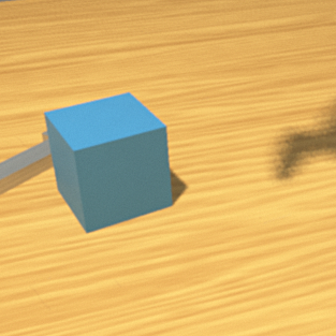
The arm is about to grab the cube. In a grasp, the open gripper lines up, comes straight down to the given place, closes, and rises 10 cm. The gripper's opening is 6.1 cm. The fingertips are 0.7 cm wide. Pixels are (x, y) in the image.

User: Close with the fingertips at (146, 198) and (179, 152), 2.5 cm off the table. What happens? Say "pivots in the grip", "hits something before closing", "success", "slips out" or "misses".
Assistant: slips out
